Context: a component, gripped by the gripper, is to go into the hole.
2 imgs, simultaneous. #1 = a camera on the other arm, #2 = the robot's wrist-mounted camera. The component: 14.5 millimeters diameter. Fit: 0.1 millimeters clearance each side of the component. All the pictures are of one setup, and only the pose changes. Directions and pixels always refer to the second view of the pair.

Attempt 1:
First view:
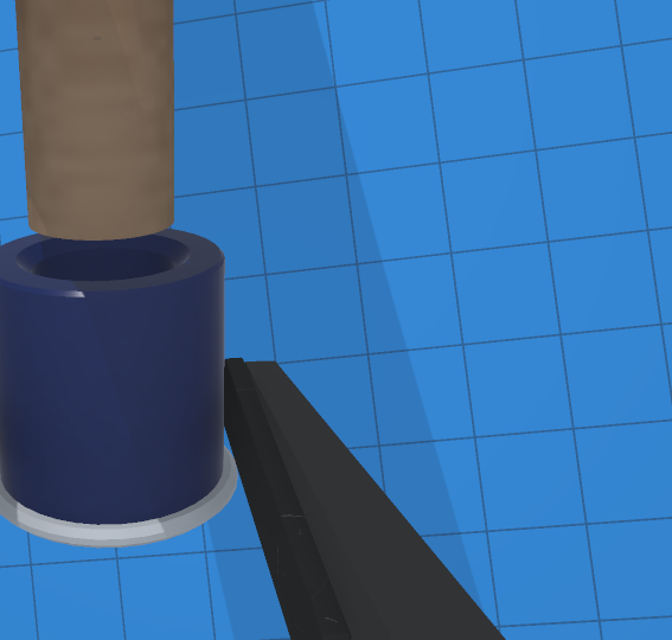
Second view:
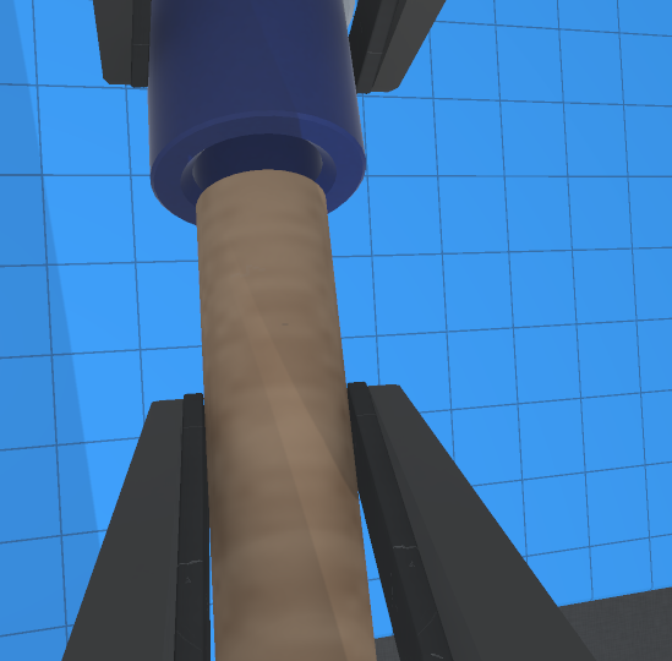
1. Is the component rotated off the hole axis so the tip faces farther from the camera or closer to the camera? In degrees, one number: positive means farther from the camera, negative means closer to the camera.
0.2
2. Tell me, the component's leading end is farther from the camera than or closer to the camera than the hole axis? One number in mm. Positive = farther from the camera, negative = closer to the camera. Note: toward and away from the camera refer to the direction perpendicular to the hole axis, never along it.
0.0
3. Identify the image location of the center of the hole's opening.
(258, 180)
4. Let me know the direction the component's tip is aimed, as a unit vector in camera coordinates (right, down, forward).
[-0.06, -0.91, 0.42]

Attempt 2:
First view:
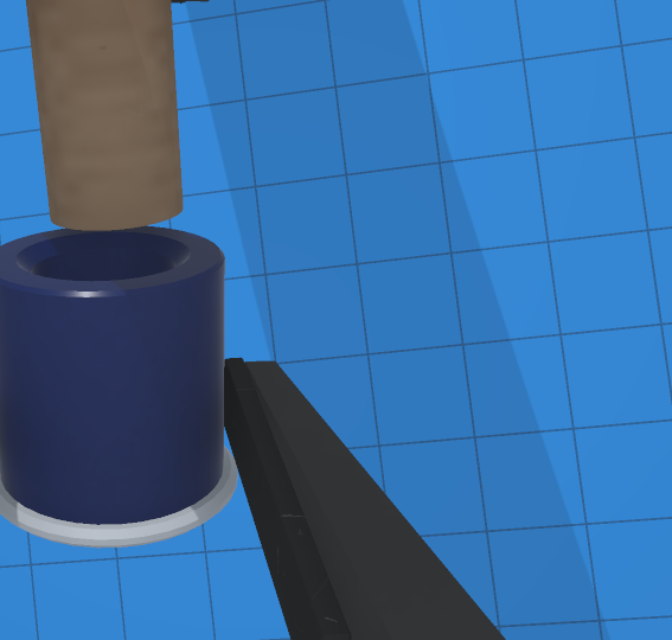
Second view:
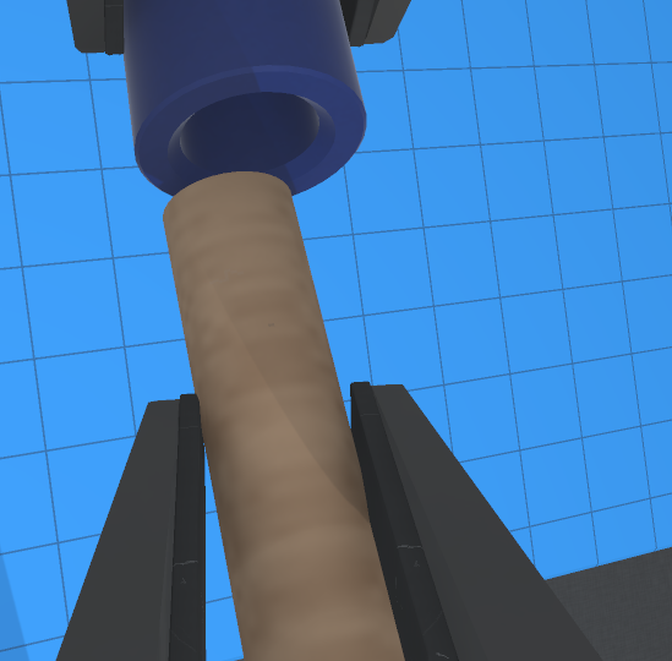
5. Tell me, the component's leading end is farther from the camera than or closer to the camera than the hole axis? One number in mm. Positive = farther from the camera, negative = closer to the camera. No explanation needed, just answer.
8.0
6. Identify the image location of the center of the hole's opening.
(251, 146)
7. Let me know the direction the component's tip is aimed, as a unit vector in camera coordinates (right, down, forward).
[-0.19, -0.90, 0.40]

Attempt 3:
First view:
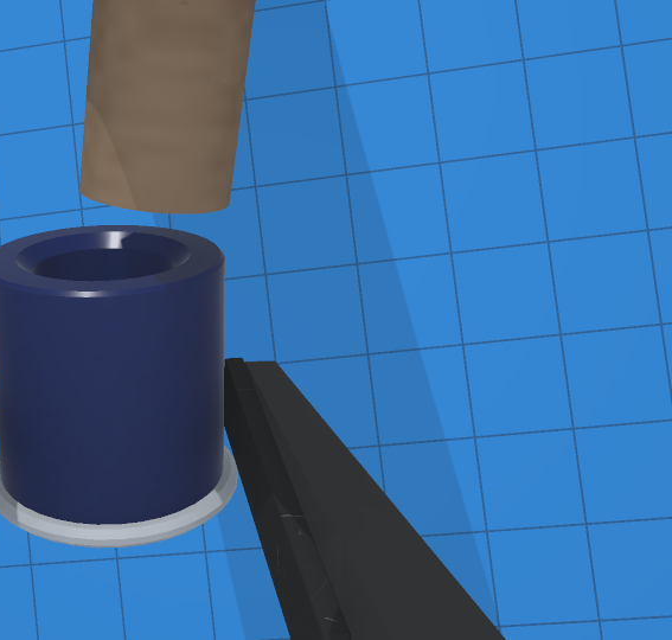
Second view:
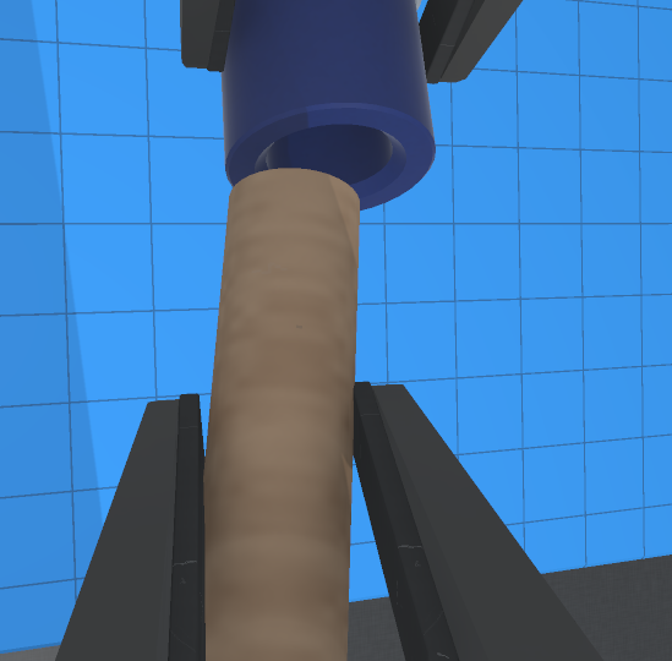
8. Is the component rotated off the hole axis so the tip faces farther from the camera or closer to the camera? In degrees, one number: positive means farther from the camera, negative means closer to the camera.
2.0
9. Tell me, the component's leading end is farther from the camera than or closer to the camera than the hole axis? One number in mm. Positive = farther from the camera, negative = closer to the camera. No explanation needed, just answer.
-3.4
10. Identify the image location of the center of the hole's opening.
(330, 167)
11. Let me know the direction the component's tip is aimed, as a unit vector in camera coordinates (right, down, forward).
[0.07, -0.92, 0.39]

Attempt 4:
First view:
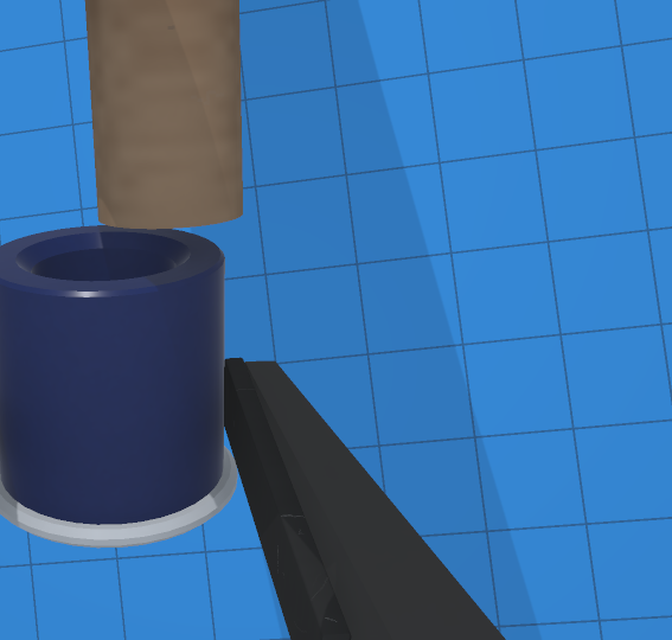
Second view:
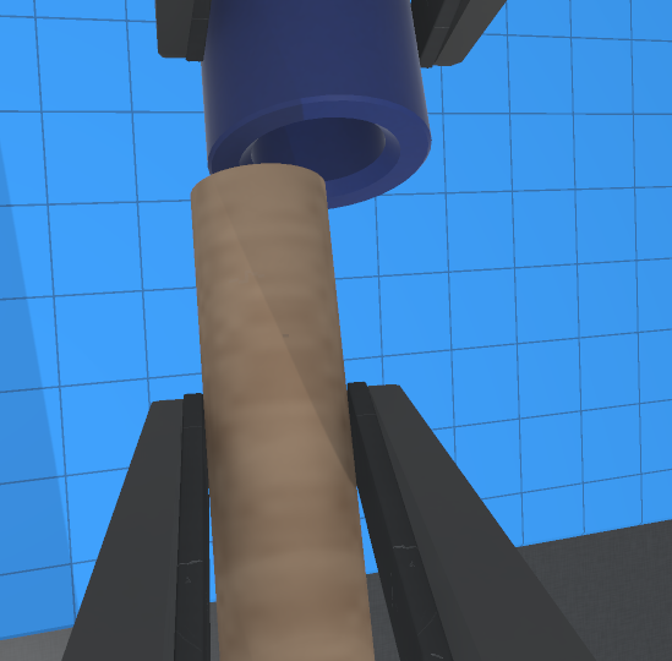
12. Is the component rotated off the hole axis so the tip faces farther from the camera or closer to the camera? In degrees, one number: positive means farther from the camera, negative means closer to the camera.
-4.7
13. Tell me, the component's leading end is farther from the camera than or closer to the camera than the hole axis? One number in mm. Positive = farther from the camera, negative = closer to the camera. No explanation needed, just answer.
-0.9
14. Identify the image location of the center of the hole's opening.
(319, 161)
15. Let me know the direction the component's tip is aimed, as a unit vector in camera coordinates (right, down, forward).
[-0.08, -0.96, 0.26]

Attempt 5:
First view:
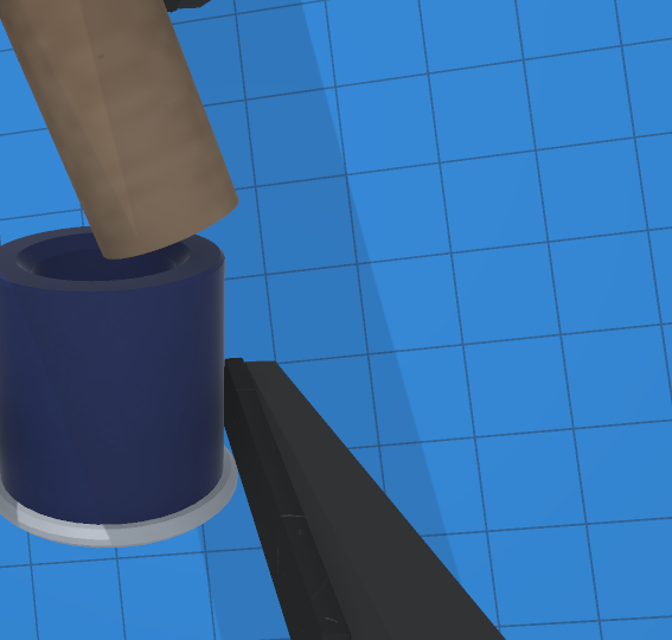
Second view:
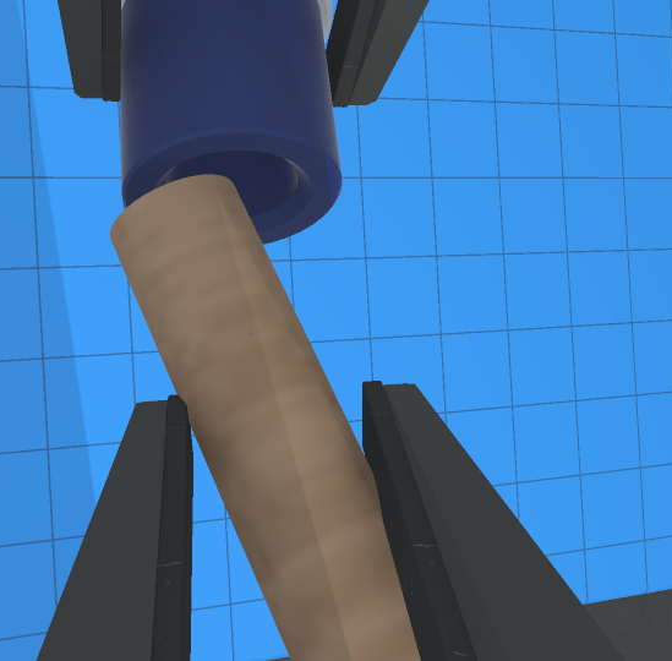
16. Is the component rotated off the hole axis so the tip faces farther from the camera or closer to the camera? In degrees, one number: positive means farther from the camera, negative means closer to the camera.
-5.9
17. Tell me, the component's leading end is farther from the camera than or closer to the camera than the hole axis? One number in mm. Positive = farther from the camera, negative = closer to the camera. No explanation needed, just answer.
-1.5
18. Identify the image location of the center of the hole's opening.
(232, 196)
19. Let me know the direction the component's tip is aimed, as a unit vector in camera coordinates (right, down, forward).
[-0.40, -0.87, 0.28]

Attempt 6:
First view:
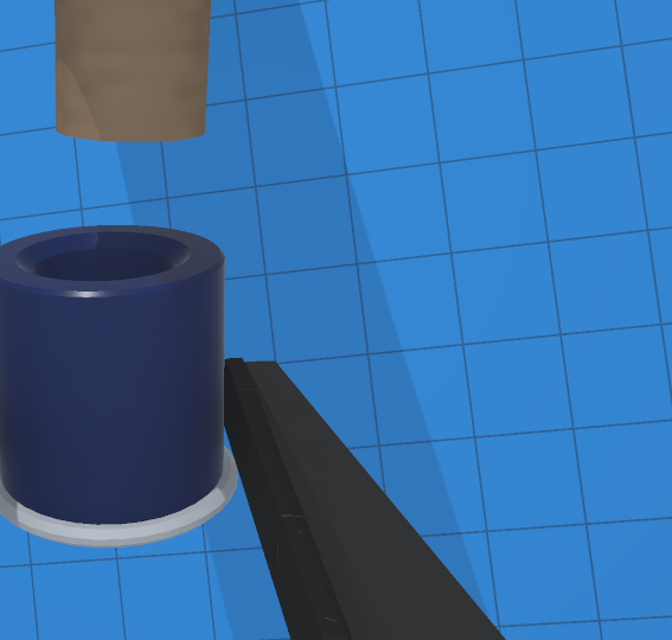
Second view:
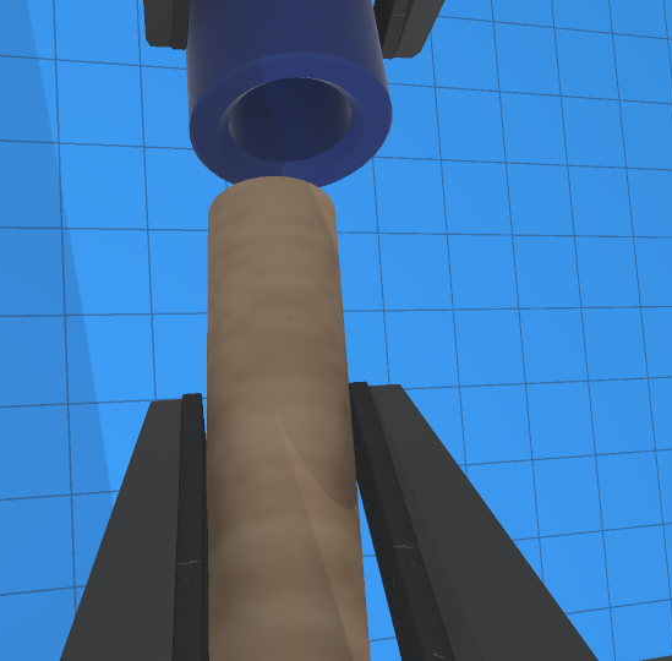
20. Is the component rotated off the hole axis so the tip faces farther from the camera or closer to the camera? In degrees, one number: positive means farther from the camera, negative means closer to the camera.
0.4
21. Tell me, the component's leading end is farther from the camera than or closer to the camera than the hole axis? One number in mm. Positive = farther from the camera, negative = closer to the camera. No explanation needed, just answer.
0.3
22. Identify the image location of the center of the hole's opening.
(291, 131)
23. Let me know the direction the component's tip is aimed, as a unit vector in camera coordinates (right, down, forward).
[-0.02, -0.86, 0.51]
